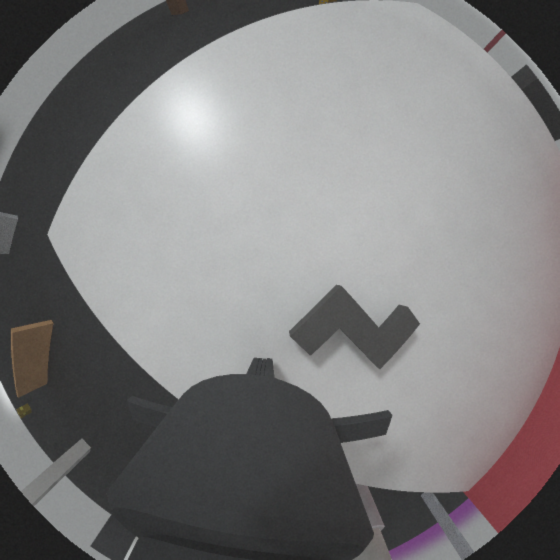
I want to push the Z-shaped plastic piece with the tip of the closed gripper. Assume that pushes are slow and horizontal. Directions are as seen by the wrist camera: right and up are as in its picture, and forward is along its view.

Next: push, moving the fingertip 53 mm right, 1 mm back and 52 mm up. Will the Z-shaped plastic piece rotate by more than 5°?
Yes.

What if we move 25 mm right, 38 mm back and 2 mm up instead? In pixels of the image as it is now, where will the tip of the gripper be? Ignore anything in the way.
[299, 391]

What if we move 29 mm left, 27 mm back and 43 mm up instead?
[212, 321]

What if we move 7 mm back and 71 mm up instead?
[260, 277]

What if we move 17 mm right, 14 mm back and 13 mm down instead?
[285, 393]
